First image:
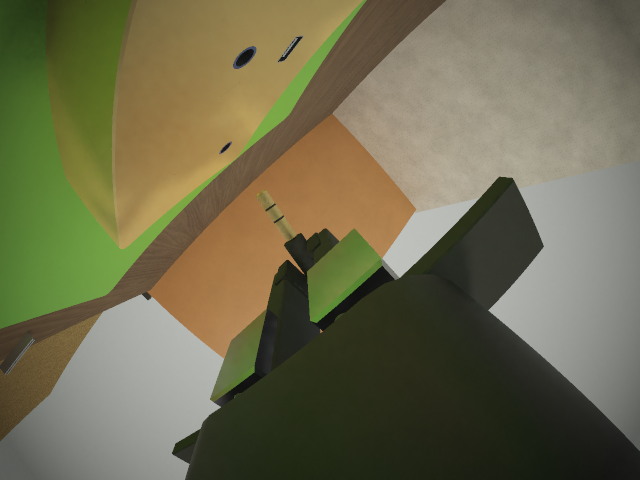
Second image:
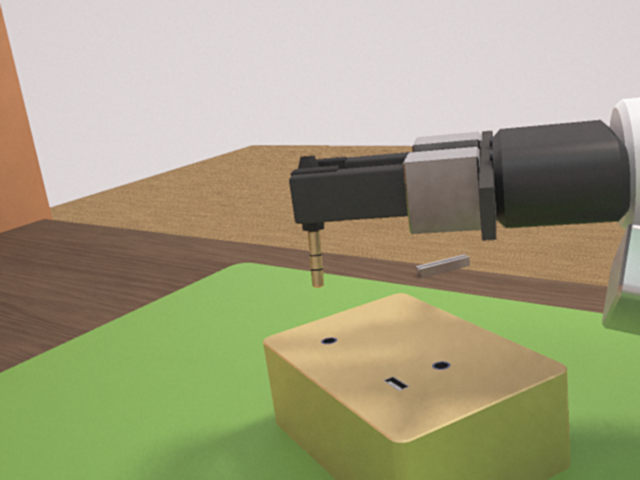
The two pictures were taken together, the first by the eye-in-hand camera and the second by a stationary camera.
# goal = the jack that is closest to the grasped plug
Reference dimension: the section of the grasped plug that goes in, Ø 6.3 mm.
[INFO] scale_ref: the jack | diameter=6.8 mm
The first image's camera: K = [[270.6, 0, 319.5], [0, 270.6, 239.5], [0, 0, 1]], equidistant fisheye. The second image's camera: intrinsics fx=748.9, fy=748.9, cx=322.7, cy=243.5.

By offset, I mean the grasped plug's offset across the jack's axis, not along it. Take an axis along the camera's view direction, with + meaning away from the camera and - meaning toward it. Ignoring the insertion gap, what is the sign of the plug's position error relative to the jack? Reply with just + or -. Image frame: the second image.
+

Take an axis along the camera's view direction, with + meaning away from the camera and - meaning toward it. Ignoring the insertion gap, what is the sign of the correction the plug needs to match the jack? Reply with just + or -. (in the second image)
-

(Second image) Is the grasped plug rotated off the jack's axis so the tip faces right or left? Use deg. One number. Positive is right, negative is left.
-3

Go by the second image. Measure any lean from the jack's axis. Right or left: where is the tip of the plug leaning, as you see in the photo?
left
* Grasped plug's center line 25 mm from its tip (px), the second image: [314, 239]
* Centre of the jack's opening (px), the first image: [225, 147]
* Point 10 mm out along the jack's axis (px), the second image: [326, 323]
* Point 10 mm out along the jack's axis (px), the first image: [238, 161]
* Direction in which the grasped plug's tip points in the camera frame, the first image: [-0.54, -0.81, -0.24]

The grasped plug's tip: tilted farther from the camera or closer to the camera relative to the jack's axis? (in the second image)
Closer

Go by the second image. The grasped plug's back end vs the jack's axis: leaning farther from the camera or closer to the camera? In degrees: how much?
10° farther
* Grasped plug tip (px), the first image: [260, 192]
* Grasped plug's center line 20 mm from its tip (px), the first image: [281, 223]
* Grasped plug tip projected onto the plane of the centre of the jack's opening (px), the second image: [325, 337]
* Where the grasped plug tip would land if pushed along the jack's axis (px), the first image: [222, 153]
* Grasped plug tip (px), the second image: [318, 287]
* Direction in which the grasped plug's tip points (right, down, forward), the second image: [0.08, 0.99, 0.12]
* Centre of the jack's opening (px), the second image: [329, 340]

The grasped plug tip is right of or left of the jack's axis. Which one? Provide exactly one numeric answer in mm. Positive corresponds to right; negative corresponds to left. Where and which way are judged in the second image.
-1.8

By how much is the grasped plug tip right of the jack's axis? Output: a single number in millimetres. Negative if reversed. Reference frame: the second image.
-1.8

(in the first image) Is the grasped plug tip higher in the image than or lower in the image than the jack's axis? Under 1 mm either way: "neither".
Lower

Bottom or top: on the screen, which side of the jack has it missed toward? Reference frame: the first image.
bottom
